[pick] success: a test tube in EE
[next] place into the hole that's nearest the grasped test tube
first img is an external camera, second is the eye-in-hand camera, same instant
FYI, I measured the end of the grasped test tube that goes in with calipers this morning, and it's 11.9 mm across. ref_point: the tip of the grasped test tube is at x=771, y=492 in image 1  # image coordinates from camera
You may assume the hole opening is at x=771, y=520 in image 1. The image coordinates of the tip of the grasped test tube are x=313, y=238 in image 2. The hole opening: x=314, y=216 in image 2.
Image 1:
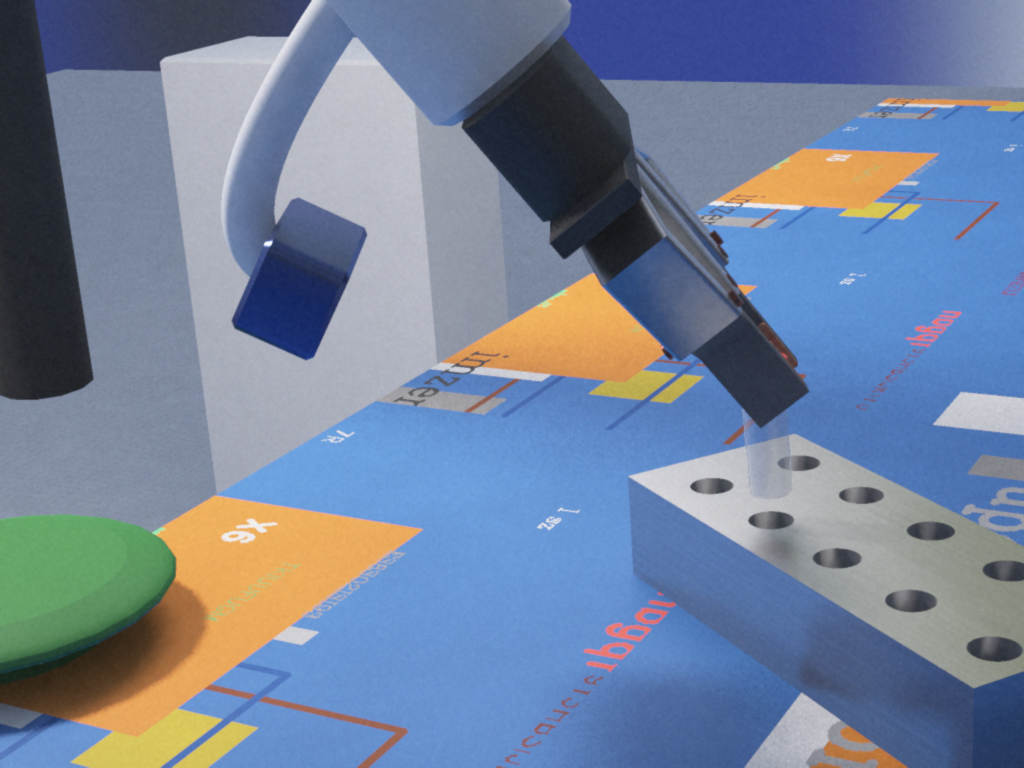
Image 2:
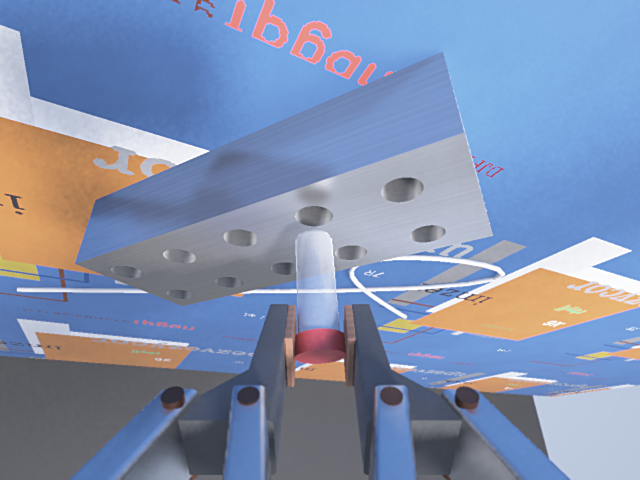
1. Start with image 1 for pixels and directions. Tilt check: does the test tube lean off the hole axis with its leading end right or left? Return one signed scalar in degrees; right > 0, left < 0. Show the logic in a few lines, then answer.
Leading end at x=771, y=492
10 mm back along its center line: x=768, y=458
If it were straight, that would be at x=770, y=458
The difference has a component of 2.0 px left
At about 3.7 px/mm, that's 2.0 / 3.7 = 0.5 mm
Its back end leans asin(0.5 / 10) = 3° that way, so its leading end points right
So: +3

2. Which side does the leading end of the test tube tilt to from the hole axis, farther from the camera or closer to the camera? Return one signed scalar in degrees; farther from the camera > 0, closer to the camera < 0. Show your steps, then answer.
If it were straight, the test tube would be seen about 67° from end-on
It's seen about 70° from end-on
Its back end leans 70 - 67 = 3° farther from the camera, so its leading end points closer to the camera
So: -3
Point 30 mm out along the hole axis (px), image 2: x=314, y=301
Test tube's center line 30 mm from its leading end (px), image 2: x=318, y=327
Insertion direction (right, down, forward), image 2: [-0.01, -0.87, 0.49]
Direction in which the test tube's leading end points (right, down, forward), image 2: [-0.06, -0.85, 0.53]
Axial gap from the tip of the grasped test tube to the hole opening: 8.4 mm
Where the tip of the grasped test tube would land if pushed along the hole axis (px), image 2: x=313, y=216
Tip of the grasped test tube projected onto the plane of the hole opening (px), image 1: x=772, y=520

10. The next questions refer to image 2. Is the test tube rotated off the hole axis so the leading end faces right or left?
Left

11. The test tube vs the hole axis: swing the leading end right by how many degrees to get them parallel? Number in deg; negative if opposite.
+3
